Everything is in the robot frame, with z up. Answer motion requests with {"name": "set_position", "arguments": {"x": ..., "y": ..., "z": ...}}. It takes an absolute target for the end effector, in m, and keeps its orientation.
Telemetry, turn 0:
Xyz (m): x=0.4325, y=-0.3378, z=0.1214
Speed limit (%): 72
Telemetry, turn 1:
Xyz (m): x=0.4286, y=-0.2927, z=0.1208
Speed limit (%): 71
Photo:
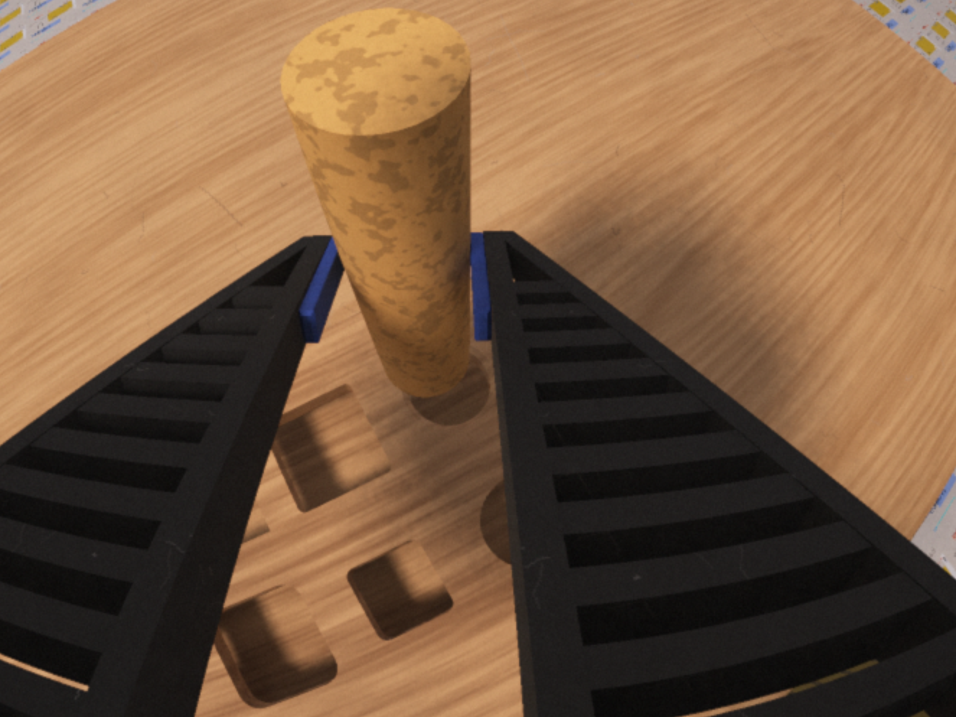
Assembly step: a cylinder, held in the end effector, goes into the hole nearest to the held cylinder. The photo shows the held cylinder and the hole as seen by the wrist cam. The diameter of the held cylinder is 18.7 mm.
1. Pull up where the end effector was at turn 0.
x=0.4325, y=-0.3378, z=0.1214
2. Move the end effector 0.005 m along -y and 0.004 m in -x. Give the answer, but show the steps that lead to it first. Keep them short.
Now at x=0.4286, y=-0.2927, z=0.1208
Move by x=-0.0040, y=-0.0050, z=0.0000
x: 0.4286 - 0.0040 = 0.4246
y: -0.2927 - 0.0050 = -0.2977
z: 0.1208 + 0.0000 = 0.1208
Answer: {"name": "set_position", "arguments": {"x": 0.4246, "y": -0.2977, "z": 0.1208}}
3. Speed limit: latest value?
71%
